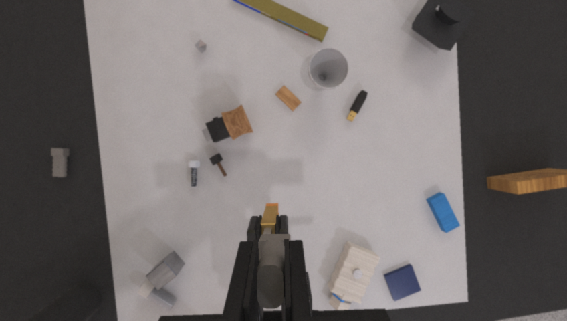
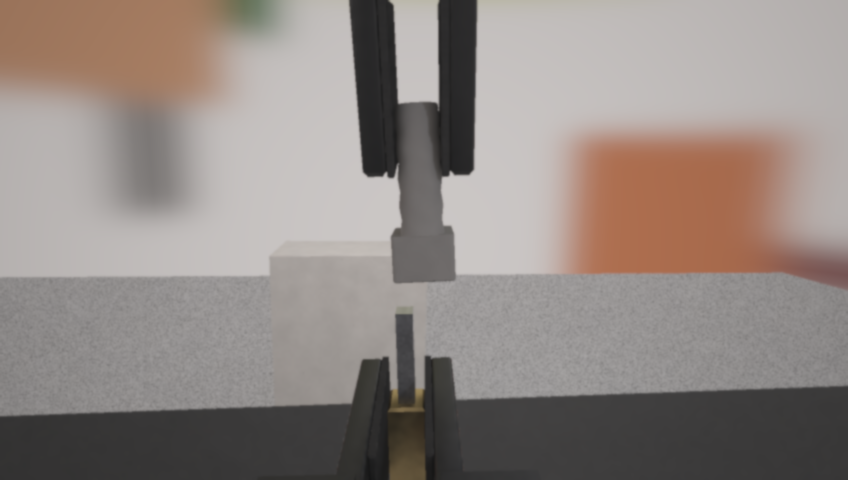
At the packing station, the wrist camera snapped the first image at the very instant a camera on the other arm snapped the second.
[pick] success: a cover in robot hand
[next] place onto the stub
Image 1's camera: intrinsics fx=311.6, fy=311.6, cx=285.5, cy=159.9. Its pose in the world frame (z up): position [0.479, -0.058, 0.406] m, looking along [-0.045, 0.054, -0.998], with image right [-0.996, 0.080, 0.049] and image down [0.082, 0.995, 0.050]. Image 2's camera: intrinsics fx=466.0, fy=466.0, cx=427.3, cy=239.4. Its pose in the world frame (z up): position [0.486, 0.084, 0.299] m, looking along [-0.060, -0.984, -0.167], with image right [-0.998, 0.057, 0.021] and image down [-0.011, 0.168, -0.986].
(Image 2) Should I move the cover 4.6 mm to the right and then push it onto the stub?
No. That move goes the wrong way. Shift the cover 4.6 mm to the left. Then slide it straight on.
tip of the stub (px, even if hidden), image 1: (266, 245)
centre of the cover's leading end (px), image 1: (275, 250)
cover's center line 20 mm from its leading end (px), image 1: (273, 268)
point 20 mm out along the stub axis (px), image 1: (263, 261)
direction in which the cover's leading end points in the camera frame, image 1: [0.02, -0.04, 1.00]
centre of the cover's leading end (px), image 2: (424, 274)
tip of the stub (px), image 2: (404, 310)
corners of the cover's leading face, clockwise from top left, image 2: (397, 268), (452, 265), (456, 281), (392, 284)
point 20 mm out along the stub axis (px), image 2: (401, 218)
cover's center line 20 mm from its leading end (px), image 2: (420, 180)
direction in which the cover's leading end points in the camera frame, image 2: [0.05, 0.99, 0.16]
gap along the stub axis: 7.8 mm
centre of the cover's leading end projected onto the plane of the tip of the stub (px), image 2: (425, 309)
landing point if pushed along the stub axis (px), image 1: (276, 244)
